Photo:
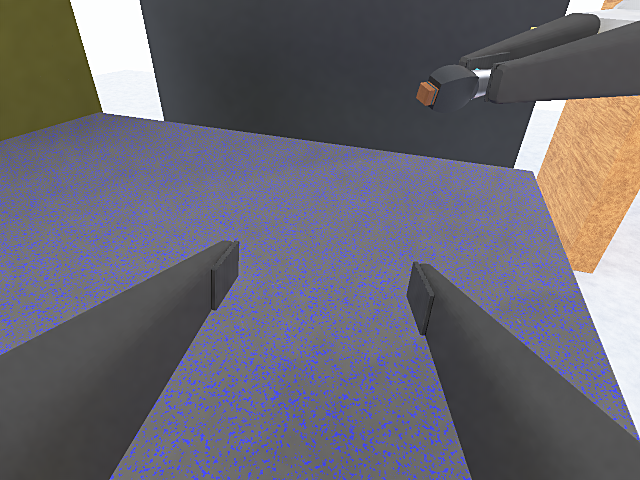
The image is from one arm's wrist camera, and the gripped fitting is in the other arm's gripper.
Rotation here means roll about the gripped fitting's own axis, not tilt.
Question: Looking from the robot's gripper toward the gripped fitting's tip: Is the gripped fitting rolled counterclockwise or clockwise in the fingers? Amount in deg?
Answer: Counterclockwise, 15.2°
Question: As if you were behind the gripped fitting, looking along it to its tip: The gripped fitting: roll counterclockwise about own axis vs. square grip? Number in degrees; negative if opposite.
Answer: 15.2
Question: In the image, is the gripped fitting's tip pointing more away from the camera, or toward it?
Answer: Toward
